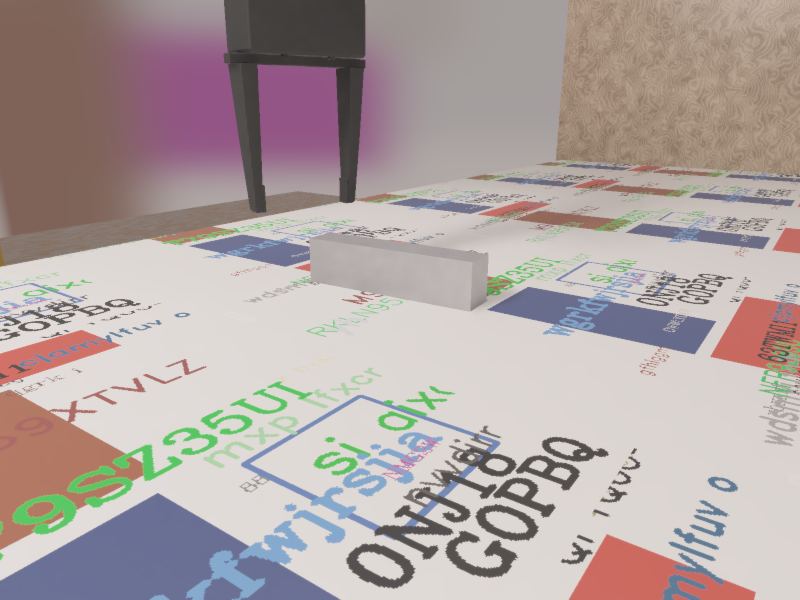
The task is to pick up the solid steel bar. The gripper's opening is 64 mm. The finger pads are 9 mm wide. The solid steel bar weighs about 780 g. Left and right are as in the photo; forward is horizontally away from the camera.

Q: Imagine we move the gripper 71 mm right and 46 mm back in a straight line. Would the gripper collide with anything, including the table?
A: No.
